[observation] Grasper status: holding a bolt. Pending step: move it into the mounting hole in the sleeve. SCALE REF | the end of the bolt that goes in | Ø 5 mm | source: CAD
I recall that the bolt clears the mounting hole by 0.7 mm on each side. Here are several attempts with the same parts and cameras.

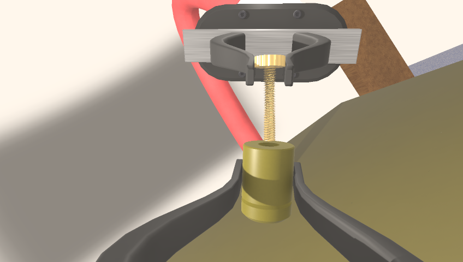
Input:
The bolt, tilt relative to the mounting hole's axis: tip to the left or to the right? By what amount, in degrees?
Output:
Right, 2°
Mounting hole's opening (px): (268, 144)
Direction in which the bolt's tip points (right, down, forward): [0.01, 0.99, 0.14]
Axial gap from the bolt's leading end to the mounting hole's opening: 1 mm

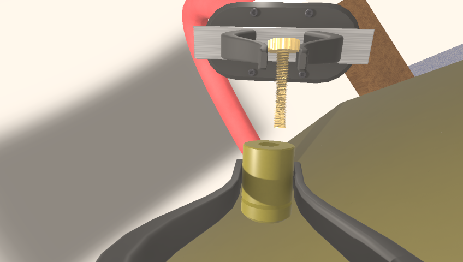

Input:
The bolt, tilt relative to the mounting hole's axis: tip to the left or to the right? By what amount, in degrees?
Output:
0°
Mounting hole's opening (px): (268, 144)
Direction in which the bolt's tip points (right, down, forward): [-0.02, 0.99, 0.14]
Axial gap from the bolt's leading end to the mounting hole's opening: 7 mm

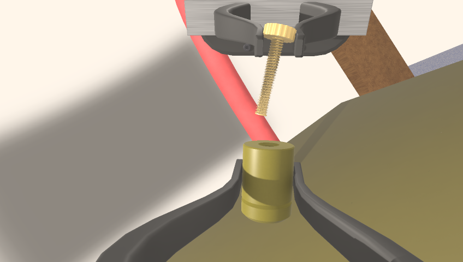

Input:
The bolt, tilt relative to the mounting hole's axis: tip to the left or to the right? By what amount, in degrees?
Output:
Left, 11°
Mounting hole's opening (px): (268, 144)
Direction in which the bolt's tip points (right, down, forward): [-0.20, 0.96, 0.17]
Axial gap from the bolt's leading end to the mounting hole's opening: 12 mm

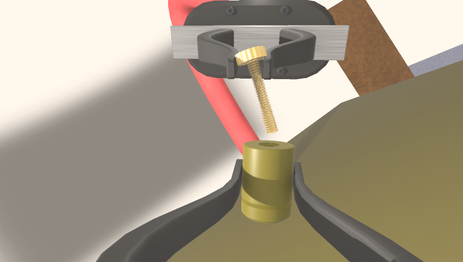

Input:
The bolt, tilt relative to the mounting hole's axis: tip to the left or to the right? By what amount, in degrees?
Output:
Right, 18°
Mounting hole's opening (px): (268, 144)
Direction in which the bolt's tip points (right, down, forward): [0.29, 0.95, 0.11]
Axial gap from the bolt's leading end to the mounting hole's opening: 5 mm

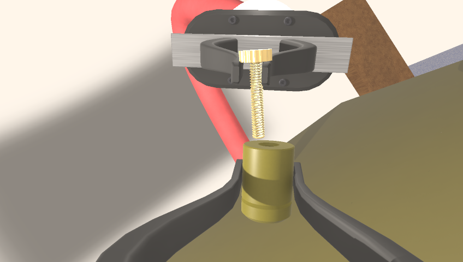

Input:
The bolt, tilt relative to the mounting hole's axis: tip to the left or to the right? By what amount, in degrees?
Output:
Right, 4°
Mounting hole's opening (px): (268, 144)
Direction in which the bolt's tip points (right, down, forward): [0.06, 0.95, 0.30]
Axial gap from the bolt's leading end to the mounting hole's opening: 3 mm
